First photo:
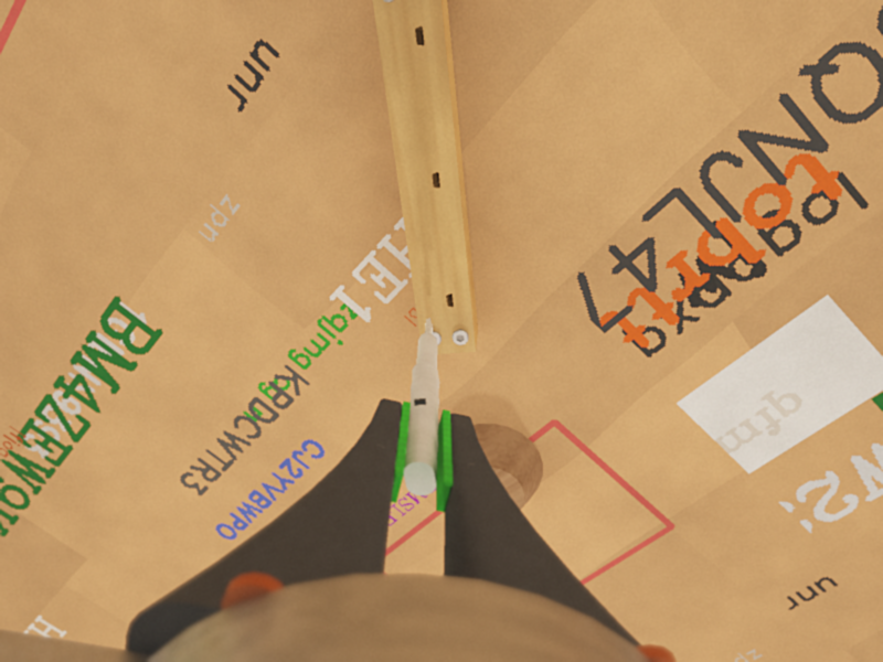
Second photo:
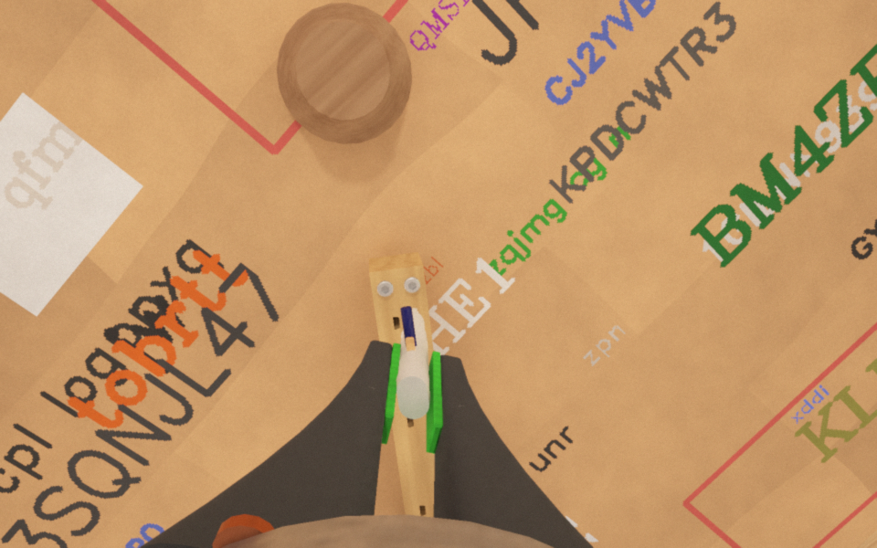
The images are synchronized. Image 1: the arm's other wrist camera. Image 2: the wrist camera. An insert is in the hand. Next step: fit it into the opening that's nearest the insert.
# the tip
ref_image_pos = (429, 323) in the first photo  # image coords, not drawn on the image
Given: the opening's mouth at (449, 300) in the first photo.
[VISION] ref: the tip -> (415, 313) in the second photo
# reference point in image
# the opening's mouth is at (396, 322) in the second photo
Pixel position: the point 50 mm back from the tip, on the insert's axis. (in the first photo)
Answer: (422, 438)
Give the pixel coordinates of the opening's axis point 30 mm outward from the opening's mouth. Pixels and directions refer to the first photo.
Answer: (439, 345)
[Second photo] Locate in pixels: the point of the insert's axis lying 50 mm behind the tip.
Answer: (413, 374)
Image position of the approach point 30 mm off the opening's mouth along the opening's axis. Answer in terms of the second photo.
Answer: (402, 363)
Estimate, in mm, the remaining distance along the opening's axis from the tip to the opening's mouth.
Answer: 6.0 mm
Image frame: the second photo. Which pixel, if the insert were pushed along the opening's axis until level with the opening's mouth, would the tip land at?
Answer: (413, 307)
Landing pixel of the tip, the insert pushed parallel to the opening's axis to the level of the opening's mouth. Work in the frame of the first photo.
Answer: (431, 315)
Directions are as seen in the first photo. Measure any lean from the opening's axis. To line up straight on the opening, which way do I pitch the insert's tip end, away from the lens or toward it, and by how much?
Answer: Away from the lens, 4°
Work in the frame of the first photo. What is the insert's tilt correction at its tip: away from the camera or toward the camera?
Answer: The tip needs 4° away from the camera.
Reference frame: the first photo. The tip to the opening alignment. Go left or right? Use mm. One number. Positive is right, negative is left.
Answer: 4.0
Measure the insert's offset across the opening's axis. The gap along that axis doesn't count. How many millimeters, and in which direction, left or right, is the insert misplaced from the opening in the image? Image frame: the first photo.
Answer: 4.0 mm, left
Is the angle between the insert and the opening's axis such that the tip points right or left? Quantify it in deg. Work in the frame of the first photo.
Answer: left, 6°
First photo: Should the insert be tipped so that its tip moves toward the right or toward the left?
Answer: Its tip should move toward the right.
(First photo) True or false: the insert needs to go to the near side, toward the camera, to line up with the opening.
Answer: True
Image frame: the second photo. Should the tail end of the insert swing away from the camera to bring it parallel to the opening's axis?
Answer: yes
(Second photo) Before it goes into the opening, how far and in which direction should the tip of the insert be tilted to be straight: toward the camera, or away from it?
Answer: 6° toward the camera
